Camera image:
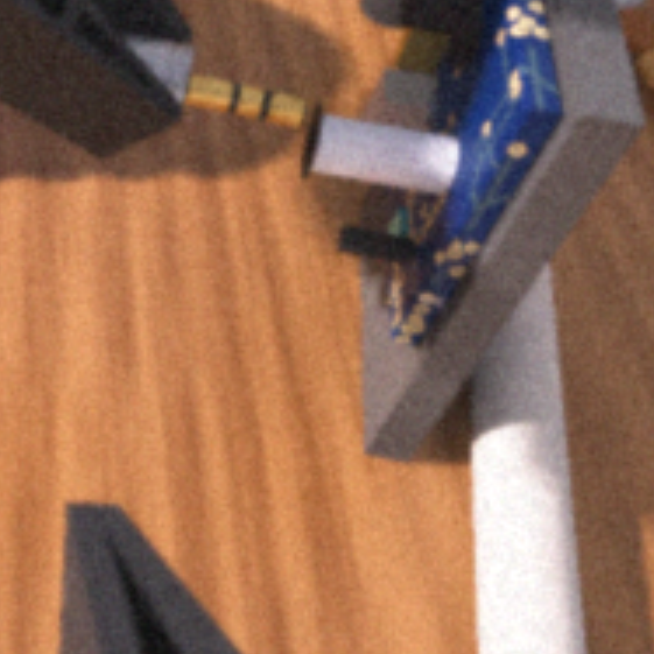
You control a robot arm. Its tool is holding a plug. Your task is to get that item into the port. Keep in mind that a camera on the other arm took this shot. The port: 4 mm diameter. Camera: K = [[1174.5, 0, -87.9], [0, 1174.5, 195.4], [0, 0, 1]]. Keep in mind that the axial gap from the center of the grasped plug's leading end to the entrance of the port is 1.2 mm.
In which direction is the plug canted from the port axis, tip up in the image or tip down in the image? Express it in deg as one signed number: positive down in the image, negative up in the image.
2
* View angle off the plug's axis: 83 degrees
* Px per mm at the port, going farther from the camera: 1.6
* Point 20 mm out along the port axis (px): (137, 109)
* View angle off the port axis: 80 degrees
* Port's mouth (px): (311, 141)
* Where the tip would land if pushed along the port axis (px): (316, 115)
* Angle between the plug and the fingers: 44 degrees
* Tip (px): (305, 113)
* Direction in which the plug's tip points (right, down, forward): [0.96, 0.23, -0.17]
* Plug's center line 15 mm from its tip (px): (175, 86)
